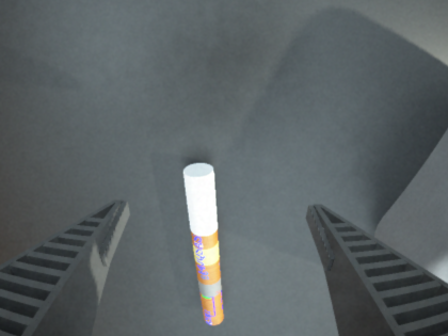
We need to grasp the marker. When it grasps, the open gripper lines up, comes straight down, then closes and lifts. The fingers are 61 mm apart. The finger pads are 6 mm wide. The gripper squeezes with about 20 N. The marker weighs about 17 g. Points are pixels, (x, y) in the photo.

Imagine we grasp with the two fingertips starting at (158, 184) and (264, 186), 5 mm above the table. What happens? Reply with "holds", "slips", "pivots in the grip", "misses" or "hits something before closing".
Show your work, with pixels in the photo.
Way in: clear.
The fingers overlap it by 12 mm from their tips.
Width at the pads: 15 mm
Once gripped, the pads press on it head-on.
Weight: about 17 g
Center of mass: (207, 260), 57 mm horizontally from the middle of where it's gripped
The pads can hold that.
Answer: holds
